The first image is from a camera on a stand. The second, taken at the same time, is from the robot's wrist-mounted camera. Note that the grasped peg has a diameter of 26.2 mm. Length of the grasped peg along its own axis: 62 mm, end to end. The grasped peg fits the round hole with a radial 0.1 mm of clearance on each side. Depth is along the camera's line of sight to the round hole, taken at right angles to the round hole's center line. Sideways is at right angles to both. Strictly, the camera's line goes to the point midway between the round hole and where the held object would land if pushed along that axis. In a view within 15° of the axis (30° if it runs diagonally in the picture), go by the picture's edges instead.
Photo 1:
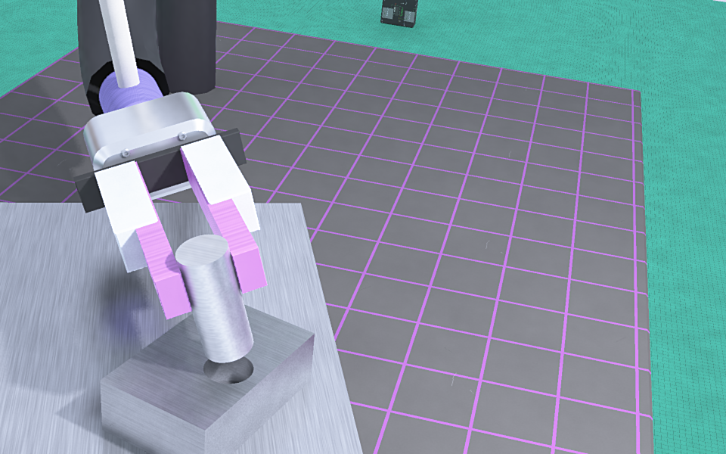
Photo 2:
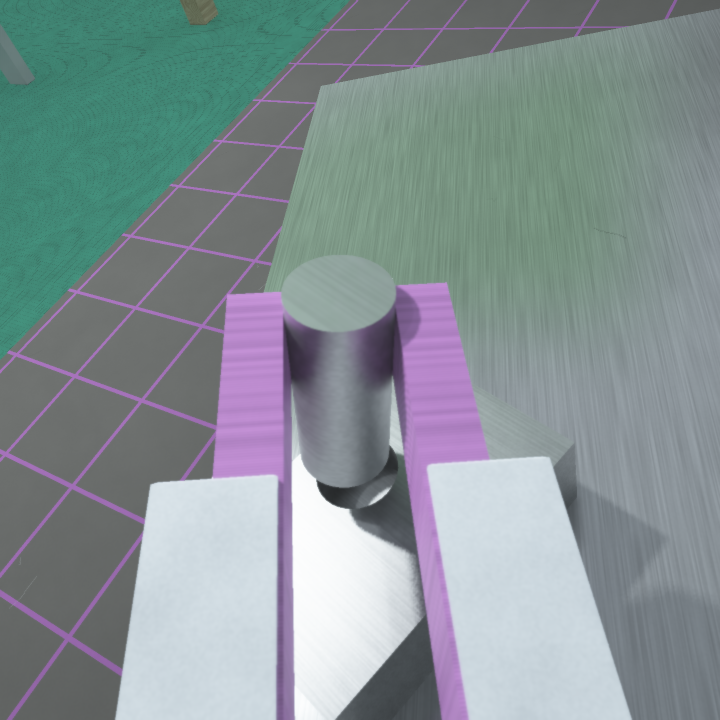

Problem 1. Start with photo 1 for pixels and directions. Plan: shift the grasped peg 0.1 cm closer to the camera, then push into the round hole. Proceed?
No. Tilt the grasped peg's back end 13.7° right and 4.3° farther from the camera, pivoting on its tip. Then make that move, and slide it straight in.
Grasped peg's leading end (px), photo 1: [228, 345]
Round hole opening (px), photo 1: [228, 368]
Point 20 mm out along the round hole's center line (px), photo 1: [229, 337]
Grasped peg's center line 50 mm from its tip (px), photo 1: [207, 269]
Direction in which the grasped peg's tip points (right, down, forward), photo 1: [0.14, 0.82, 0.56]
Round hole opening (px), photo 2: [356, 470]
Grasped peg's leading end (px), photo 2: [344, 449]
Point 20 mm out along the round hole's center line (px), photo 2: [338, 434]
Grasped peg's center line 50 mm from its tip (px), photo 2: [340, 328]
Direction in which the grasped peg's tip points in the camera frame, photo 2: [0.01, 0.68, 0.74]
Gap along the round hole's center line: 1.4 cm
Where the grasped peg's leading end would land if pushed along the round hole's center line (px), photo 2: [356, 473]
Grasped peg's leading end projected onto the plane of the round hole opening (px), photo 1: [228, 367]
